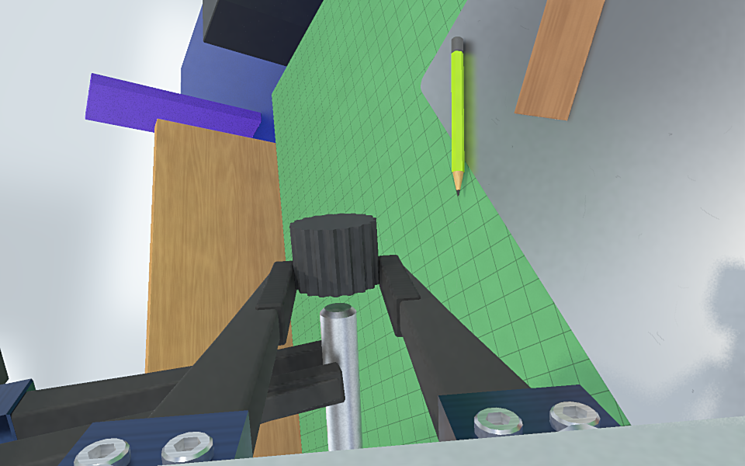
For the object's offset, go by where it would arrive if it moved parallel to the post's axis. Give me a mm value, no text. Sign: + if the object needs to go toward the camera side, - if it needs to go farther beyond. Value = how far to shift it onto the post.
4
